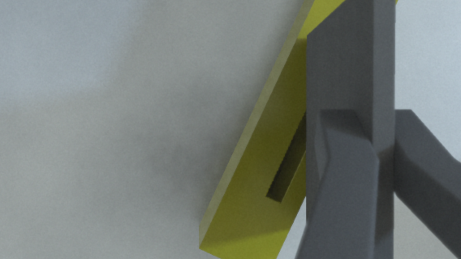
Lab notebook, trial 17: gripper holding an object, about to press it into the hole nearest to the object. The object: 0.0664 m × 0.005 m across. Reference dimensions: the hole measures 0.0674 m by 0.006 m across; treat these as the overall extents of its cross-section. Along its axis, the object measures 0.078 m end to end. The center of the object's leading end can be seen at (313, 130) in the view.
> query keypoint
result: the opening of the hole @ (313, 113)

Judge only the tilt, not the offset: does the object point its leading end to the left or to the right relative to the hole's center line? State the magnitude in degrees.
0 degrees

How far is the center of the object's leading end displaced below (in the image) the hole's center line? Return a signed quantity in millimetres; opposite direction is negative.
5.9

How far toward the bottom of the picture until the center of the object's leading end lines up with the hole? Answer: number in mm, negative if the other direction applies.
-5.9

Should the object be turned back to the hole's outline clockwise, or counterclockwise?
clockwise

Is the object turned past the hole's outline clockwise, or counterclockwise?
counterclockwise

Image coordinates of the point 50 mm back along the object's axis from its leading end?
(349, 129)

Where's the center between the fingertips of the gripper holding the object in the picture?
(362, 128)

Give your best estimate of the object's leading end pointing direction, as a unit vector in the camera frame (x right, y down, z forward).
[0.00, -0.02, 1.00]

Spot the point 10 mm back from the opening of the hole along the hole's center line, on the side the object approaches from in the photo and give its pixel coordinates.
(319, 112)

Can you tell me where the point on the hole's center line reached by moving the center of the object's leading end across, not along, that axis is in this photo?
(314, 113)

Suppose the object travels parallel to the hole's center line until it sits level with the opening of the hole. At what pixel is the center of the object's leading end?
(312, 130)
